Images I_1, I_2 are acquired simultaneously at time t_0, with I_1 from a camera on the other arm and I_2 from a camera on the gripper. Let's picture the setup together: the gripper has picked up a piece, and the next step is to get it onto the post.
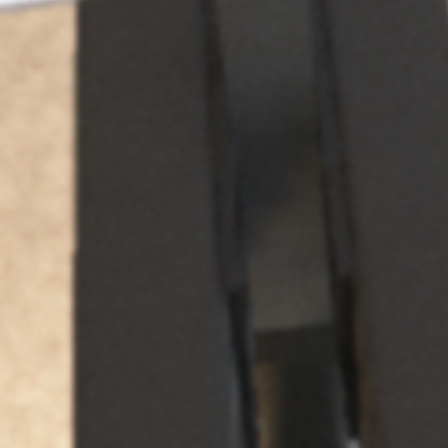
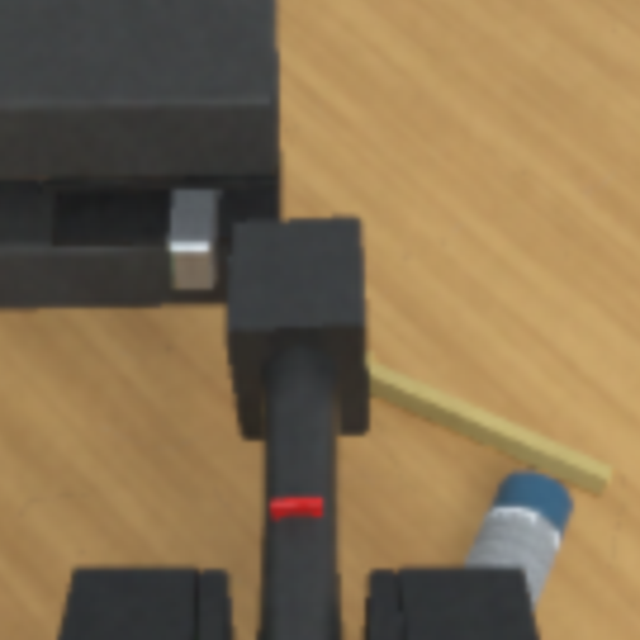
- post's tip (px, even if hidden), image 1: (291, 304)
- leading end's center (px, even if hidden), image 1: (286, 191)
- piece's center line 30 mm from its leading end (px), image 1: (305, 398)
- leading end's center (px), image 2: (300, 276)
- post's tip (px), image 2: (191, 270)
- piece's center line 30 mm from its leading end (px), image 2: (300, 535)
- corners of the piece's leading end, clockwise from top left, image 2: (228, 220), (362, 212), (365, 327), (244, 334)
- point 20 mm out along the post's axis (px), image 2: (179, 430)
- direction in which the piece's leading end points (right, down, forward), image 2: [0.00, -0.84, 0.55]
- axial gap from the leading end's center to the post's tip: 1.4 mm
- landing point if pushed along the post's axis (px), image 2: (300, 266)
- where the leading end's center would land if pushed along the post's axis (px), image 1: (285, 180)
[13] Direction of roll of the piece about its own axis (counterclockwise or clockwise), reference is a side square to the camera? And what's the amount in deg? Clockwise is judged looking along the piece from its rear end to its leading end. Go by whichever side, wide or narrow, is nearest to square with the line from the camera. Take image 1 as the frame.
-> counterclockwise, 4 degrees
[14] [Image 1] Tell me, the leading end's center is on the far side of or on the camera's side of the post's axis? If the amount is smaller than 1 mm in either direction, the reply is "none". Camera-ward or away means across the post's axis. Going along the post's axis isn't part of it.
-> far side
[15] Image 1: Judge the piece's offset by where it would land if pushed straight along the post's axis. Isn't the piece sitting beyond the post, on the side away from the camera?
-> Yes
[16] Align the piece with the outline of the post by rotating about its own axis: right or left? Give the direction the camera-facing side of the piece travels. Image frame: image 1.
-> right
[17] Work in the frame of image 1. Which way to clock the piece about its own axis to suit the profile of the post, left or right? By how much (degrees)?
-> right, 4 degrees
